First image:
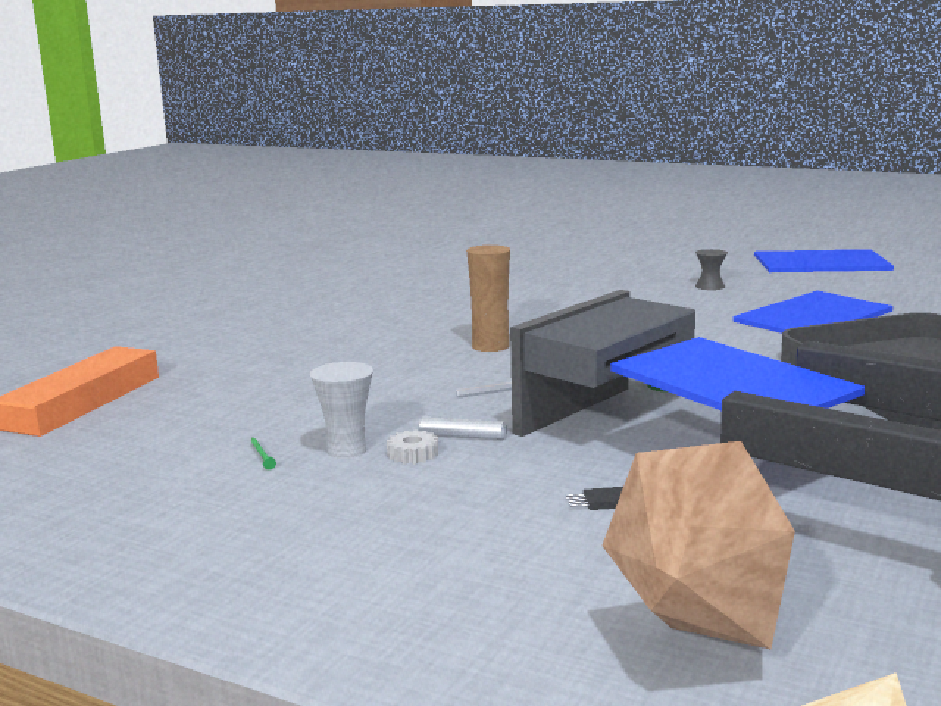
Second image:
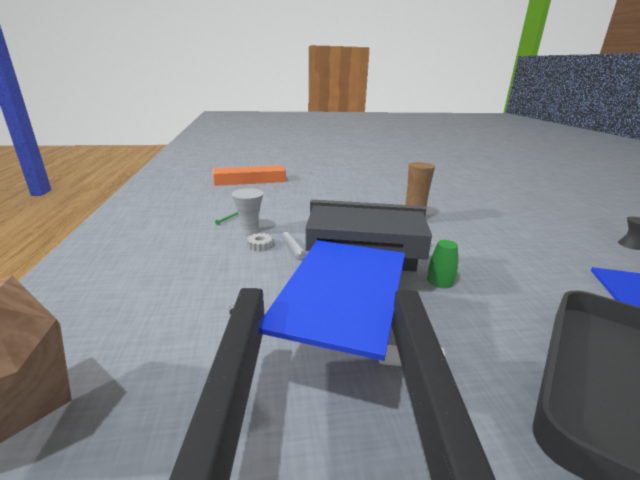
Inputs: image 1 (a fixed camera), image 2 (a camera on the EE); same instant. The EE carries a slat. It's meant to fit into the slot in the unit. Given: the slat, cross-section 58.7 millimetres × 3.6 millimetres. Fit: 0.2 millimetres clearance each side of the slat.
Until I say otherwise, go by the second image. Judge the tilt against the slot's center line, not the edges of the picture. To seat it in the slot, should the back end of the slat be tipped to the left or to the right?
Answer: right
